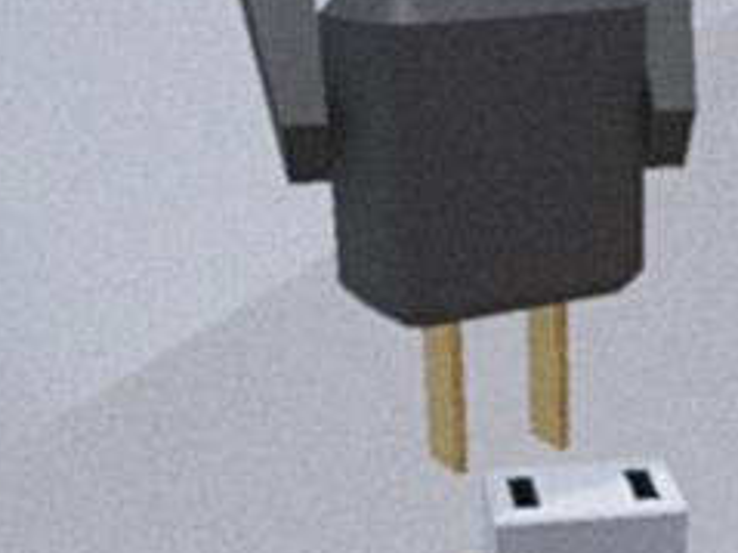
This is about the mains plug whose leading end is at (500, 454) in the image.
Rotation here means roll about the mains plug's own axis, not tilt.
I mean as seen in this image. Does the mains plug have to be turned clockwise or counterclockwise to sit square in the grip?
Clockwise
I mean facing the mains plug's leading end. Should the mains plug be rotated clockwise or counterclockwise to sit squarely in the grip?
Counterclockwise
